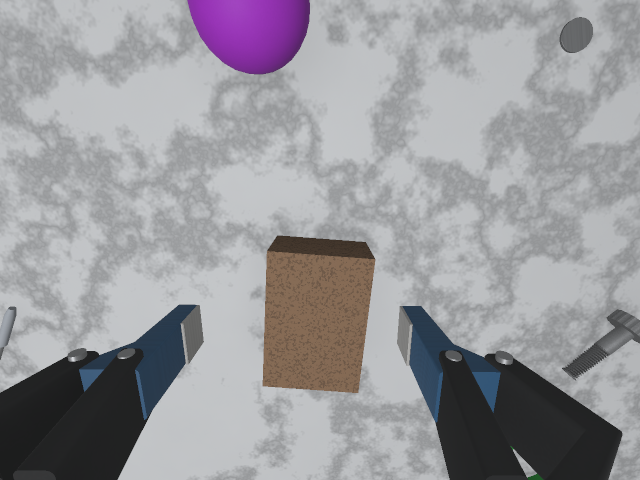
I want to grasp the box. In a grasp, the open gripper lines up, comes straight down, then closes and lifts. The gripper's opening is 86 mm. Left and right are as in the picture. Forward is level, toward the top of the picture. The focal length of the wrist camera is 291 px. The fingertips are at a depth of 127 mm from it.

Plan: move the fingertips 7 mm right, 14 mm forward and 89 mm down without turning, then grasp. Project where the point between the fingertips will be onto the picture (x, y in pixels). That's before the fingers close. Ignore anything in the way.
(318, 242)

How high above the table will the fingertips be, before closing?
22 mm

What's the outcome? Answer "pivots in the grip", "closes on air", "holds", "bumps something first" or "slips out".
holds

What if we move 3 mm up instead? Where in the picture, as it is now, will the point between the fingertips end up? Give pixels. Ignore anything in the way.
(298, 327)

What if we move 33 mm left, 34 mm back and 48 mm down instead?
(254, 332)

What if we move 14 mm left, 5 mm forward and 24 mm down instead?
(276, 290)

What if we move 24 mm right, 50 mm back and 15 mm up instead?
(354, 446)

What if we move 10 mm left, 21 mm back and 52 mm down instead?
(290, 310)

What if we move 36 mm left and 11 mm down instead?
(225, 311)

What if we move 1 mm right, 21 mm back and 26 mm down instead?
(306, 334)
